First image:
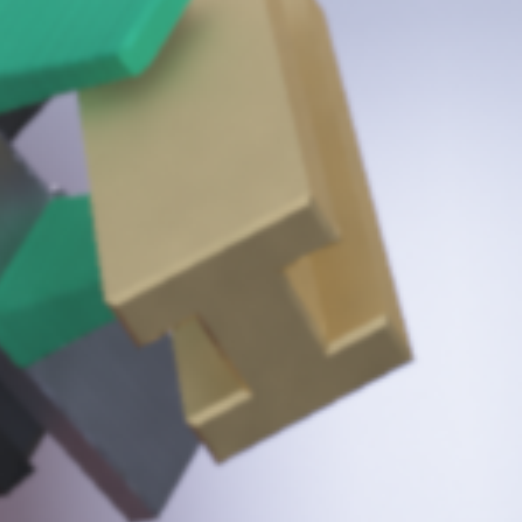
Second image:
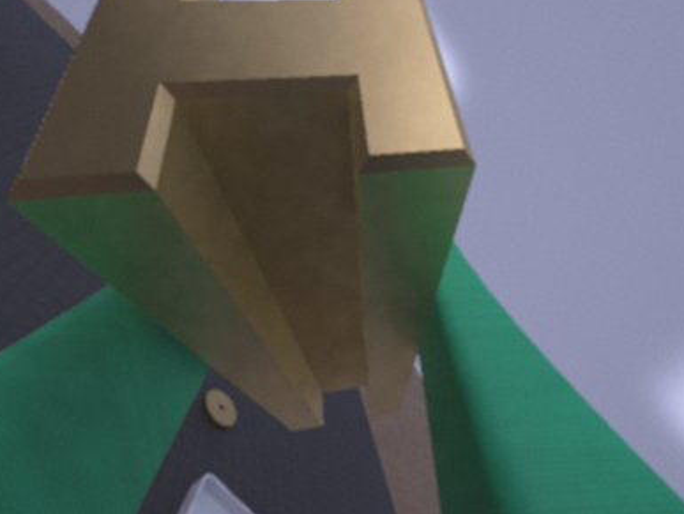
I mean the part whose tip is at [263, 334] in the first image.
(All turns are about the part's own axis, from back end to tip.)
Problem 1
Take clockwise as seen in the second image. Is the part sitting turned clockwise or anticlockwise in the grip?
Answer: Anticlockwise
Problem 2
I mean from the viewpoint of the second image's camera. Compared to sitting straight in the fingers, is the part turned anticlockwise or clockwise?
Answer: Anticlockwise
